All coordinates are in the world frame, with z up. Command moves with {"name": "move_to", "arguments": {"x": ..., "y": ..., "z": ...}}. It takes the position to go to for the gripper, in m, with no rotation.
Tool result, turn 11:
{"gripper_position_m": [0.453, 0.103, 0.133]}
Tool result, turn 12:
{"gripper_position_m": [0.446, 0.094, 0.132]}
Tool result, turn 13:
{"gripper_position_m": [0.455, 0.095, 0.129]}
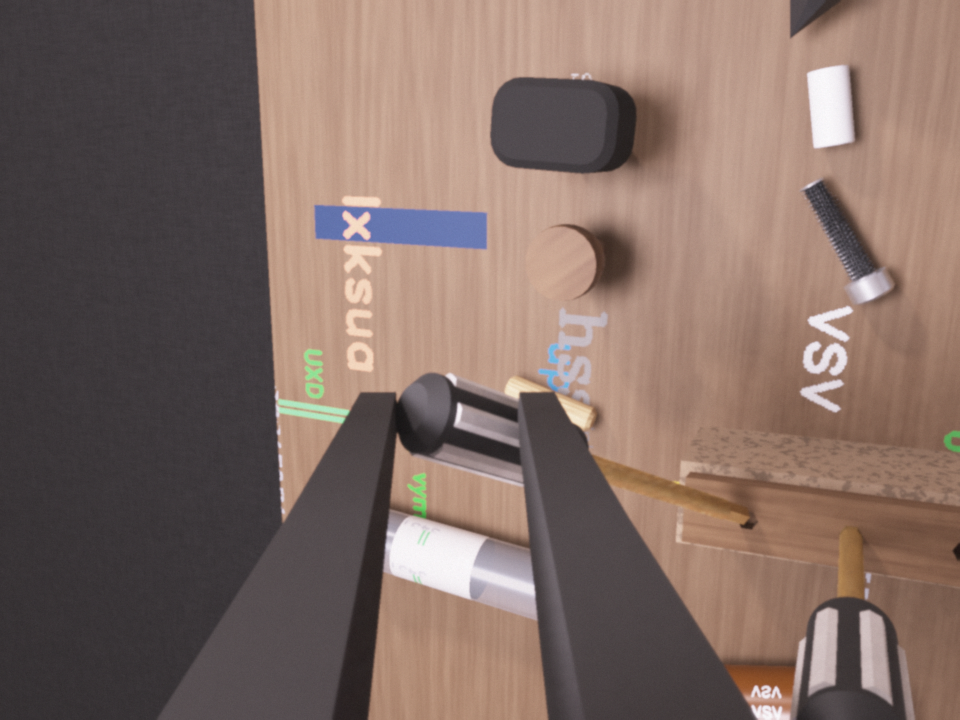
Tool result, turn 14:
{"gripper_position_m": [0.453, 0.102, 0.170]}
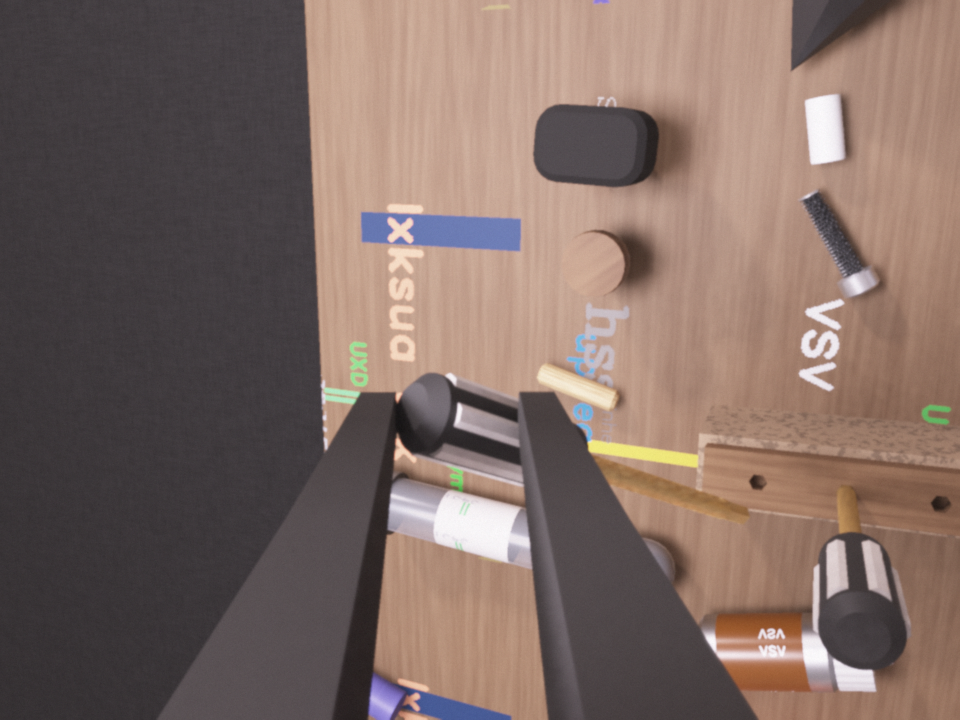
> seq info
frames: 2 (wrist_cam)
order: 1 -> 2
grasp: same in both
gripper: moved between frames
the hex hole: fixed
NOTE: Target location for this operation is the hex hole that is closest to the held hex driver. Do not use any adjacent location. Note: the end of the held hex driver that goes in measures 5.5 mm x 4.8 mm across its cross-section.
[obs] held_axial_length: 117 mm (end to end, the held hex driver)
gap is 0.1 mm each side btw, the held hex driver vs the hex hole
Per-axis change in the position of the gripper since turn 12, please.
[0.007, 0.008, 0.038]
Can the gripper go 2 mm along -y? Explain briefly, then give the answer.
Now at [0.453, 0.102, 0.170]
Move by [0.000, -0.002, 0.000]
x: 0.453 + 0.000 = 0.453
y: 0.102 - 0.002 = 0.100
z: 0.170 + 0.000 = 0.170
=> {"name": "move_to", "arguments": {"x": 0.453, "y": 0.100, "z": 0.170}}
